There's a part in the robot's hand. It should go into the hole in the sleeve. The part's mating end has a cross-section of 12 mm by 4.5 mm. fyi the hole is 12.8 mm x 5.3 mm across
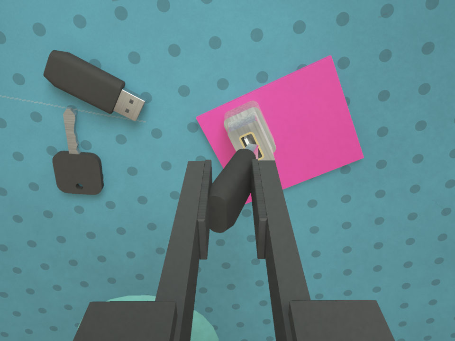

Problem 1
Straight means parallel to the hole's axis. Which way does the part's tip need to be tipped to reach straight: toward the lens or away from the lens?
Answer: Toward the lens, by 4°.

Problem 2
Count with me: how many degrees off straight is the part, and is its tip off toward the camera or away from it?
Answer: 4 degrees, away from the camera.

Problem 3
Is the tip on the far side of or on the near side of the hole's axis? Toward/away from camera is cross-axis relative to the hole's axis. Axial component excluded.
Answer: Near side

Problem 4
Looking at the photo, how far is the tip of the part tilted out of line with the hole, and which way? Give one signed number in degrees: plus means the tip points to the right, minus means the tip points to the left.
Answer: 17°

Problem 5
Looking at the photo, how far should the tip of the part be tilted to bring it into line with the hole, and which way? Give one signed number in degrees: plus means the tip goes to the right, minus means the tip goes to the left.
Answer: -17°

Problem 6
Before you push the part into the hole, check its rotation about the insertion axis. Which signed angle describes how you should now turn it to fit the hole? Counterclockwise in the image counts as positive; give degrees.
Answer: +25°

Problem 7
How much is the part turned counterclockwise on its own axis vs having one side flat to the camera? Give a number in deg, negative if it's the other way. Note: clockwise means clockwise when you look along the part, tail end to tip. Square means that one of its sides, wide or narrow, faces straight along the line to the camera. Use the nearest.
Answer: 28

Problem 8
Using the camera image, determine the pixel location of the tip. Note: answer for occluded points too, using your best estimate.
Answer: (252, 157)

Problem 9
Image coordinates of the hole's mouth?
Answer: (251, 147)

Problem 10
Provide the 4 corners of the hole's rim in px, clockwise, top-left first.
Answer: (240, 138), (251, 133), (262, 156), (252, 161)

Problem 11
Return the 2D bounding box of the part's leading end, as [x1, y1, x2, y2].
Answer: [247, 143, 258, 170]

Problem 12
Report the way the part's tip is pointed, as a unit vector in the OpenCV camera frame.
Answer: [0.30, -0.43, 0.85]

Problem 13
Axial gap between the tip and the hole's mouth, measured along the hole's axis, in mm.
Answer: 11.7 mm

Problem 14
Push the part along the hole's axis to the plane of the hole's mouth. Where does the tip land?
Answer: (251, 145)

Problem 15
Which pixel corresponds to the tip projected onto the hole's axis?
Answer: (253, 158)
